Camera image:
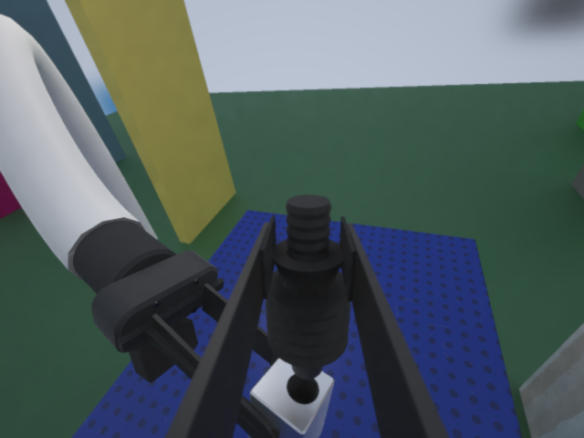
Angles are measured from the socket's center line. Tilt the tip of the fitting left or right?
Left
